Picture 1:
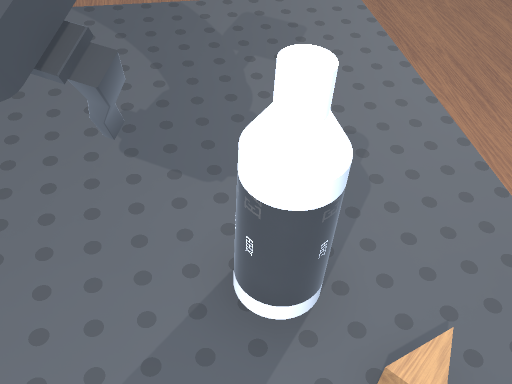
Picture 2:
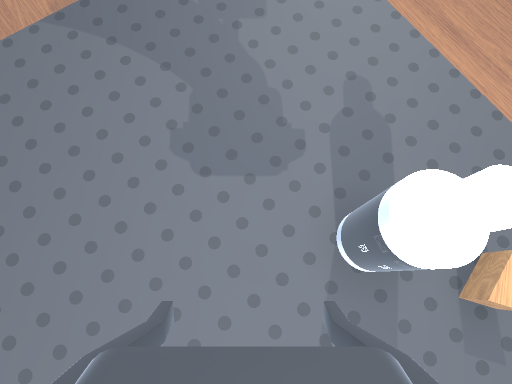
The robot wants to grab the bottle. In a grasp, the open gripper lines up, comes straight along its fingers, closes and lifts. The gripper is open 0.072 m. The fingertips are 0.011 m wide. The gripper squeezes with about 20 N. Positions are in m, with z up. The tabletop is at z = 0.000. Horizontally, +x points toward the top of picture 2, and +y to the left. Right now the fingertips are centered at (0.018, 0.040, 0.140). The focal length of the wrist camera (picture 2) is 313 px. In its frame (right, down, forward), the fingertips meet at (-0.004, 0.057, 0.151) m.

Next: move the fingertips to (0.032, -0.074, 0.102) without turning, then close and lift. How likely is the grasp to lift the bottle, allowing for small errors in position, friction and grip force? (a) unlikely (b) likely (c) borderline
a

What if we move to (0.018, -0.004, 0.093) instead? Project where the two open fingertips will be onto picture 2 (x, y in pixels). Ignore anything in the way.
(262, 303) and (376, 303)

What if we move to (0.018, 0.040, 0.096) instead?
(190, 303) and (307, 303)

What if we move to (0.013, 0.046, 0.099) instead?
(179, 313) and (298, 313)

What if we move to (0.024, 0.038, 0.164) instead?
(165, 301) and (339, 301)

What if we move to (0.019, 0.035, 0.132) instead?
(187, 306) and (328, 306)

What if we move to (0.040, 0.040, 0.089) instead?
(194, 267) and (304, 267)

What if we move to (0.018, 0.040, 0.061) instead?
(200, 299) and (299, 299)

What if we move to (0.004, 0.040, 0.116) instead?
(182, 334) and (314, 334)
